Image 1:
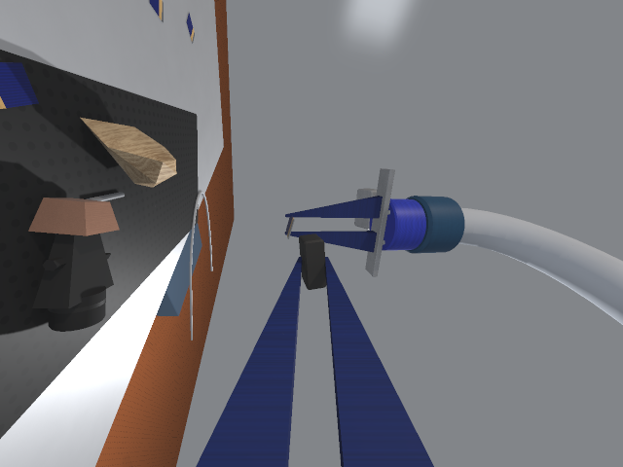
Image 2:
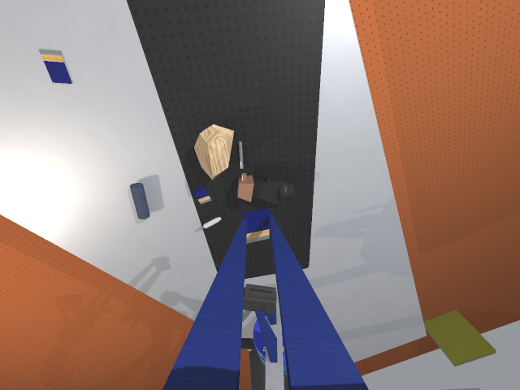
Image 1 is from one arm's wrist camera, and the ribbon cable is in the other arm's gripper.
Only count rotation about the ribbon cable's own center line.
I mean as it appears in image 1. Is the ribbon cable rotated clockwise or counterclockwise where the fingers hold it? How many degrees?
Clockwise, 14 deg
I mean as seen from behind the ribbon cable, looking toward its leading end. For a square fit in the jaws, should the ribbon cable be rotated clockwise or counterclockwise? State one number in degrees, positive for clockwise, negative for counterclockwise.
14
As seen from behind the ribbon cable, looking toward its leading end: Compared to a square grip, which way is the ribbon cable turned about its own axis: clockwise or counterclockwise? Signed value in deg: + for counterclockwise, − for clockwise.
14
